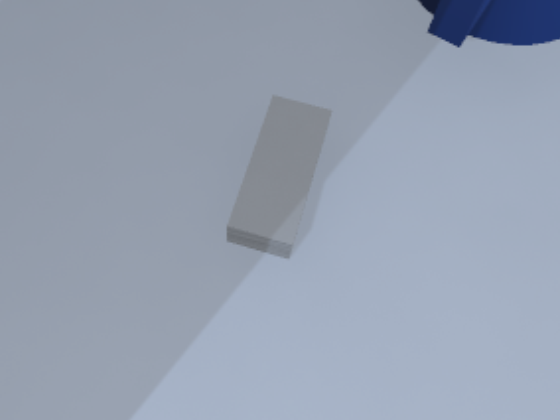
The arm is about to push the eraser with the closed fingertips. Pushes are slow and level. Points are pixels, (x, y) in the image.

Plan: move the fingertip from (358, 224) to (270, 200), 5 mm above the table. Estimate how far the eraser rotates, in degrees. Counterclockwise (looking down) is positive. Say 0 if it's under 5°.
-29
